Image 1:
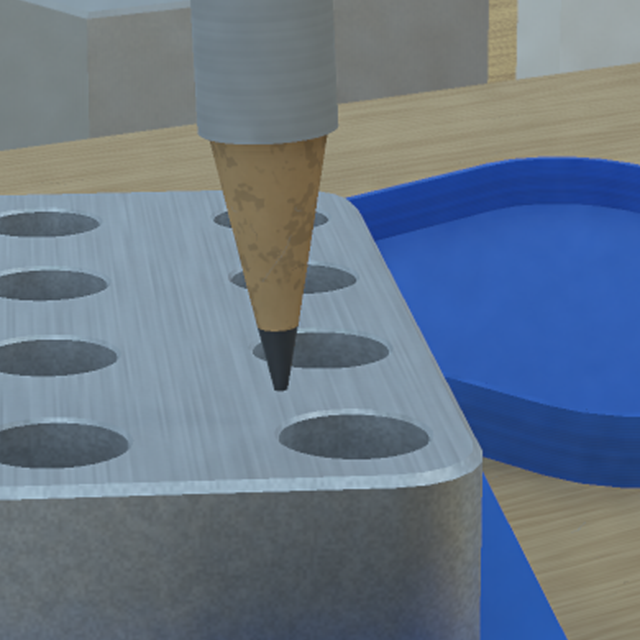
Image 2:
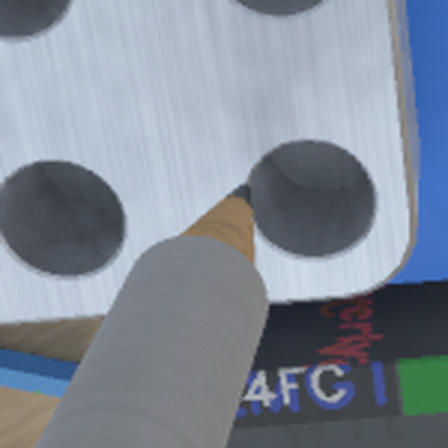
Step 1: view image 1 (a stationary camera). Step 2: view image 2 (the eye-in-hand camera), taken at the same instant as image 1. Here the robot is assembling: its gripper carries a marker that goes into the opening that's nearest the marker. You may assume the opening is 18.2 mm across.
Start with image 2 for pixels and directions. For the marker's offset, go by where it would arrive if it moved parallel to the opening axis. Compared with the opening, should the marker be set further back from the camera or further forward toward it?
Further back

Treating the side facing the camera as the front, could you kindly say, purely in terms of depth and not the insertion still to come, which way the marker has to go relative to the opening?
Toward the back

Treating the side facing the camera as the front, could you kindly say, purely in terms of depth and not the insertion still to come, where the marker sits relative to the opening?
In front of it

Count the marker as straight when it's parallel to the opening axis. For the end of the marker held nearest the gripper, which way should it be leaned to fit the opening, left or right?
right

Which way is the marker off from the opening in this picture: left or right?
left

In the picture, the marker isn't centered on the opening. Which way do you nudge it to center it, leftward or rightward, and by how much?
Rightward, 9 mm

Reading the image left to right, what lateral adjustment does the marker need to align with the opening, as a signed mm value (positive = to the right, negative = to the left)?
+9 mm
